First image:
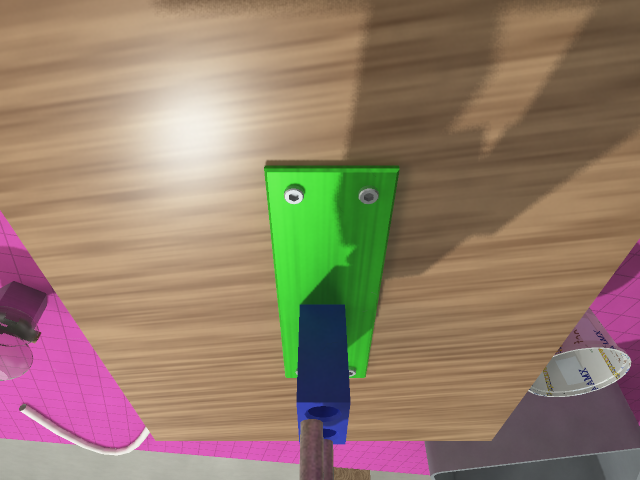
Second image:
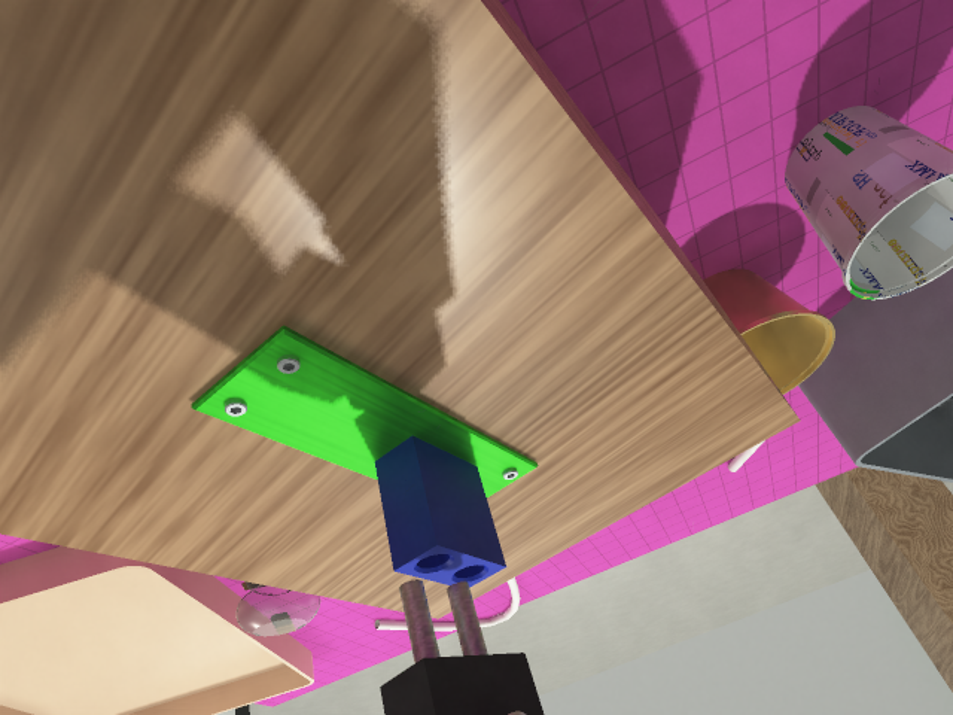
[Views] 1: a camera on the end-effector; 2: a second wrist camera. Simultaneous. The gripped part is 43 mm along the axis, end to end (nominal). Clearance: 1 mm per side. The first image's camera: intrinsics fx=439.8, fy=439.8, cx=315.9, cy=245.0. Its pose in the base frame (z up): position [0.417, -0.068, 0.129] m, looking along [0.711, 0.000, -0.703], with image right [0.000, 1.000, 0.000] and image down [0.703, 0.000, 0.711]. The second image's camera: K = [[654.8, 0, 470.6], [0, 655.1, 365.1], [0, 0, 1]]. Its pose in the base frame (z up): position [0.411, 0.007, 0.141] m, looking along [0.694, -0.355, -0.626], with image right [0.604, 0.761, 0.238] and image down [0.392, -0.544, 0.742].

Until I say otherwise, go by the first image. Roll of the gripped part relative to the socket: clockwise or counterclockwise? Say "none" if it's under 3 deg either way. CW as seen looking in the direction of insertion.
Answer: counterclockwise
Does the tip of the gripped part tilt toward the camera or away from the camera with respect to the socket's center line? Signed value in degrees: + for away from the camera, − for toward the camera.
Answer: -3
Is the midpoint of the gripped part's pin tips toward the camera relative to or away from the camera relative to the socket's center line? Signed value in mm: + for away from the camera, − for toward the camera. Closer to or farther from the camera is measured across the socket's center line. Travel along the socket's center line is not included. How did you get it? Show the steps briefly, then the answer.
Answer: The first image: tip at (317, 433), socket at (322, 425)
The second image: tip at (434, 586), socket at (452, 569)
Let g be the gap along the axis, d the offset away from the first image's camera, and s the offset to the right in the first image
s ≈ -1.2 mm
In the first image it looks 1.6 mm out along the axis: 0.92 g + 0.38 d = 1.6
In the second image it looks -4.2 mm across the axis (right is positive): 0.57 d + 0.82 s = -4.2
Solving: g = 4.1 mm, d = -5.6 mm
Answer: -5.6
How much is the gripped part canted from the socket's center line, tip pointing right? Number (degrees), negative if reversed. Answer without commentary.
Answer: 0
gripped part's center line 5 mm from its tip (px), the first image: (317, 457)
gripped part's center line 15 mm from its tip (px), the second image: (454, 663)
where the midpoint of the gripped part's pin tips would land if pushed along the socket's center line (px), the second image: (430, 567)
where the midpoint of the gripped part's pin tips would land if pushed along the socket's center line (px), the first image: (317, 415)
